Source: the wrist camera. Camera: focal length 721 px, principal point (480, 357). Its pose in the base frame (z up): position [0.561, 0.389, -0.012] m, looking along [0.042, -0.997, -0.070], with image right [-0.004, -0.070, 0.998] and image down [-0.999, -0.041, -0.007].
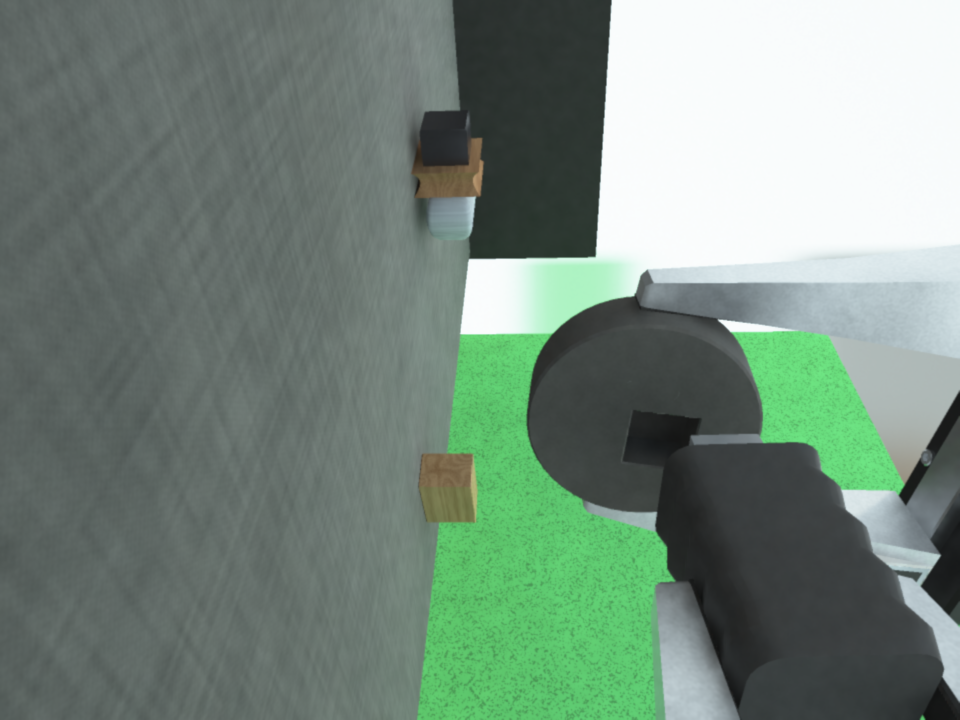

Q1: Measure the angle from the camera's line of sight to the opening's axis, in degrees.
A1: 37 degrees

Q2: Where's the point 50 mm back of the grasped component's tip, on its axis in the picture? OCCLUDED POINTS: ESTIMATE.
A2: (804, 646)

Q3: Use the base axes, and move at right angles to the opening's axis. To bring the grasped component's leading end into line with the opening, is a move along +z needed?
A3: No

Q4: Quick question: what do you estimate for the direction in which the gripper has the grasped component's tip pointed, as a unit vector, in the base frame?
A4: [0.56, -0.82, -0.07]

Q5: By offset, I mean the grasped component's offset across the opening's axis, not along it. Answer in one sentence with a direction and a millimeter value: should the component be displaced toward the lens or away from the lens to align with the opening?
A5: It should be displaced 3.2 mm away from the lens.

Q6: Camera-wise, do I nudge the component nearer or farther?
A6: farther

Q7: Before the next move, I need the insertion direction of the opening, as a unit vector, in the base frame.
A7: [0.54, -0.84, 0.07]

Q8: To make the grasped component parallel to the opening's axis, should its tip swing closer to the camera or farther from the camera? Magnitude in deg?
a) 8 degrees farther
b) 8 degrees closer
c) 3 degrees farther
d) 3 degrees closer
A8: c

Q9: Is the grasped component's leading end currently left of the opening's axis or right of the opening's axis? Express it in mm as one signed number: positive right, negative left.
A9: 12.7

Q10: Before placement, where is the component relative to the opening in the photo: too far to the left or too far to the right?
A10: It's too far to the right.

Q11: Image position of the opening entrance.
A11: (660, 441)

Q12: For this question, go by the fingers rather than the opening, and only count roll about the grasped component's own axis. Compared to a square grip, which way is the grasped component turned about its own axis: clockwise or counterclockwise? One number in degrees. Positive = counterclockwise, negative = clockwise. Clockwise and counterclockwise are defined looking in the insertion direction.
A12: 0

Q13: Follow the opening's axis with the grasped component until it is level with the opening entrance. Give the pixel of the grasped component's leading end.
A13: (709, 424)

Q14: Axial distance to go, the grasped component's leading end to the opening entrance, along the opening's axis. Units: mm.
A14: 14.0 mm

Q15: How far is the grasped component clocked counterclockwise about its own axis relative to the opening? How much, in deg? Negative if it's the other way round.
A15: 5

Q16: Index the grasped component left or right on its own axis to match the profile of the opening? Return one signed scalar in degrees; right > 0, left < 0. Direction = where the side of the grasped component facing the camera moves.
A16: 5

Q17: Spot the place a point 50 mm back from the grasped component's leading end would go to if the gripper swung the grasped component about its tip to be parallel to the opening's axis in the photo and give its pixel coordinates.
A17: (761, 641)

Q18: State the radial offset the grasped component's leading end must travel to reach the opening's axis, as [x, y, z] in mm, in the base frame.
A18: [-4.6, -4.0, -11.6]

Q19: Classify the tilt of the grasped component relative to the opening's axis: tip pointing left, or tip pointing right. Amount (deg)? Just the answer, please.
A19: Left, 8 degrees

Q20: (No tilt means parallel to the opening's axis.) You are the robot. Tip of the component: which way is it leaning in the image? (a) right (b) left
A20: b

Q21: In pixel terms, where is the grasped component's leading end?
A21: (718, 459)

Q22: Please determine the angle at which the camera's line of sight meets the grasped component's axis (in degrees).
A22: 44 degrees

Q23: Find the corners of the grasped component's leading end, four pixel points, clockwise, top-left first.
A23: (691, 435), (755, 433), (744, 482), (682, 484)

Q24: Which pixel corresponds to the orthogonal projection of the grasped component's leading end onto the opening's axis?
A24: (664, 477)

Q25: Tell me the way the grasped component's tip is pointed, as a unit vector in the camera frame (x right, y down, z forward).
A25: [-0.02, -0.53, 0.85]

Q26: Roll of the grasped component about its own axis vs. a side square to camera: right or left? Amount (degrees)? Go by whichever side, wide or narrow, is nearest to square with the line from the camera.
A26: Right, 27 degrees

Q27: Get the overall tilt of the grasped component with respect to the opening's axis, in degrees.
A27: 9 degrees
